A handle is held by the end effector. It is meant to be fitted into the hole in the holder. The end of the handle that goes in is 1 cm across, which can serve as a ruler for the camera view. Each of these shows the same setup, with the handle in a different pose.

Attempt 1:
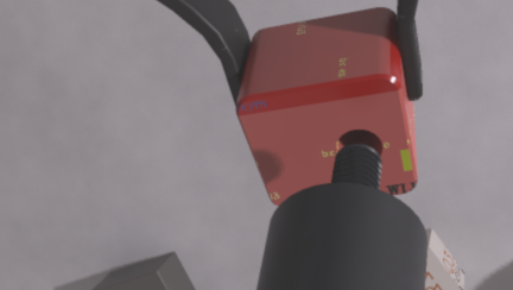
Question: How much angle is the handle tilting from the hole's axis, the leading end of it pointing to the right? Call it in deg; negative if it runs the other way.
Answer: 4

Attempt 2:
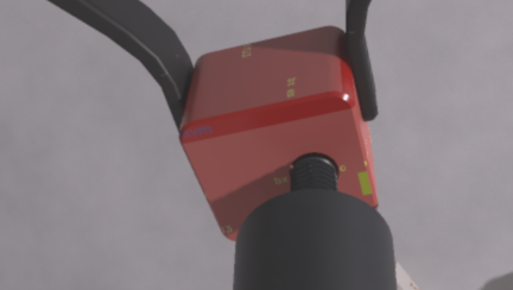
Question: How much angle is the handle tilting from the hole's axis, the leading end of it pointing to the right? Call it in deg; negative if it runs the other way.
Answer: 0

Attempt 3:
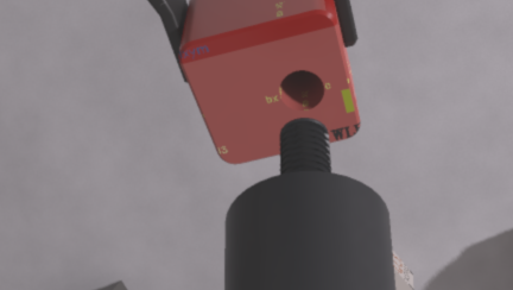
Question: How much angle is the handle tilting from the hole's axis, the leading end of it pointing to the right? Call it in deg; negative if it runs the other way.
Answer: 1

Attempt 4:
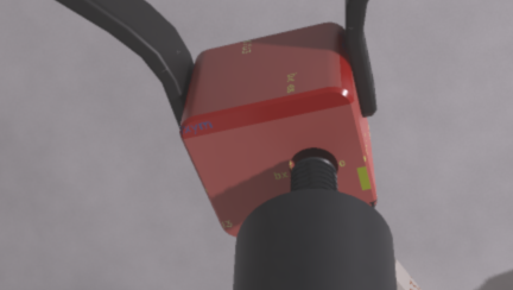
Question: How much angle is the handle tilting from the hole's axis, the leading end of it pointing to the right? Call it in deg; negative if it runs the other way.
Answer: 0

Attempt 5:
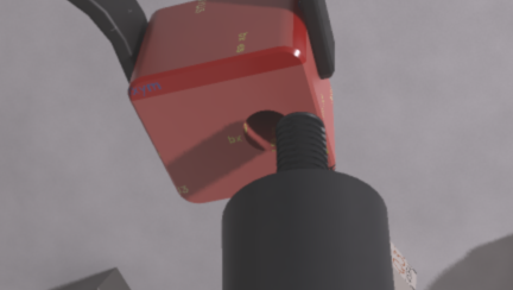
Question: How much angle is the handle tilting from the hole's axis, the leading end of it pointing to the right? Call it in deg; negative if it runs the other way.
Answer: -3

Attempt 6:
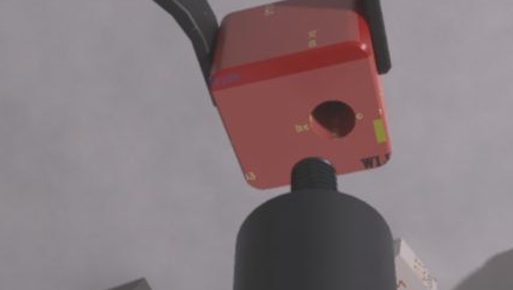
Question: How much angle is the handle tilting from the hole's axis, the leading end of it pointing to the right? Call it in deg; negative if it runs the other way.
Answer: 0

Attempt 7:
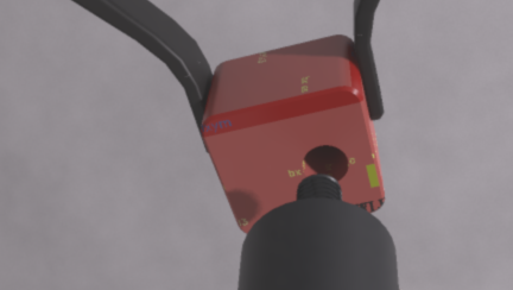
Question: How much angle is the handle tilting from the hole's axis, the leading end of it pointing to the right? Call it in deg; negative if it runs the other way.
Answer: 1

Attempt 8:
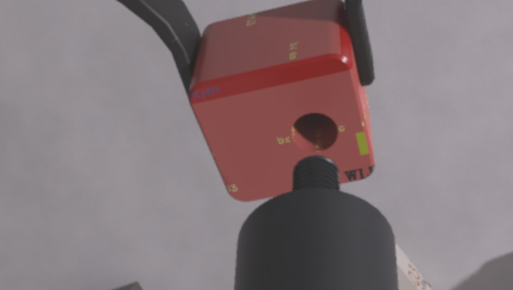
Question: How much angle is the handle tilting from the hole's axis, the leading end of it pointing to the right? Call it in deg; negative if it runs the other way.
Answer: 0
